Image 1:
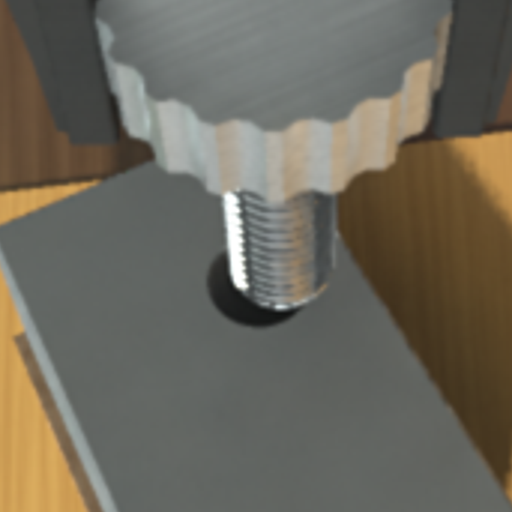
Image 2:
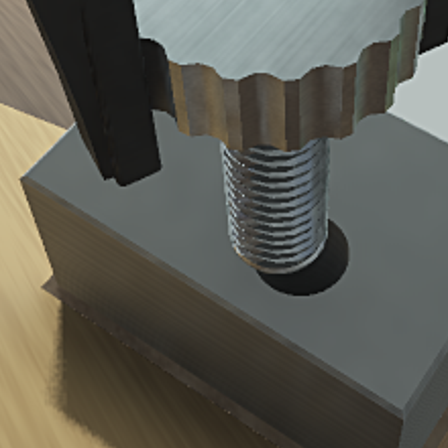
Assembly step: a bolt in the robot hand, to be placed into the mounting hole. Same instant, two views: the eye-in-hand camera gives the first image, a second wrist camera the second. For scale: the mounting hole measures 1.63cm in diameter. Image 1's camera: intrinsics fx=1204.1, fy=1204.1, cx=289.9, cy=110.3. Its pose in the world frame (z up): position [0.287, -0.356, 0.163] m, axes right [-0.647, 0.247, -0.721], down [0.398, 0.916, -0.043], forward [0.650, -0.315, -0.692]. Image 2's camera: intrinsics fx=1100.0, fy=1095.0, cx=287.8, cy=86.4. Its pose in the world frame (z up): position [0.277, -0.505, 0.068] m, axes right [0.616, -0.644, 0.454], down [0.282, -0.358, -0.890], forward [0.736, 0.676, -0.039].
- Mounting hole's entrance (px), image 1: (259, 279)
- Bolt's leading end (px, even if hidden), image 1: (282, 262)
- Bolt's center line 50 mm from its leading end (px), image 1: (275, 51)
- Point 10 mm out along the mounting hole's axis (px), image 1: (258, 246)
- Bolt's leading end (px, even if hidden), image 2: (278, 233)
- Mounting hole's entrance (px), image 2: (300, 252)
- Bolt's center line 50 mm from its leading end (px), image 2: (270, 23)
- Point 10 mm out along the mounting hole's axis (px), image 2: (300, 221)
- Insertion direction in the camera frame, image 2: [0.01, 0.62, 0.78]
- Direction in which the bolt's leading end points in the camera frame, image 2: [0.01, 0.64, 0.77]
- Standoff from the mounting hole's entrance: 7.2 mm
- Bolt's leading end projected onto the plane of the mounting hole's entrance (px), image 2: (279, 256)
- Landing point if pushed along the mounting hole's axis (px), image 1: (282, 286)
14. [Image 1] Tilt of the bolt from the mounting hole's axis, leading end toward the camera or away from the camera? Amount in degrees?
Away, 1°
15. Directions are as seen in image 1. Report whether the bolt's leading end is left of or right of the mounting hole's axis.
Right
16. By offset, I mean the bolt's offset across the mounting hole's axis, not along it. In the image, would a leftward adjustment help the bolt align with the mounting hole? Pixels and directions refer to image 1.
Yes
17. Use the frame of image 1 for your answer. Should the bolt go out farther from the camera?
Yes
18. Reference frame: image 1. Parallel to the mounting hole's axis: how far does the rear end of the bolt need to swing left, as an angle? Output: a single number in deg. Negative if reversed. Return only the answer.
0
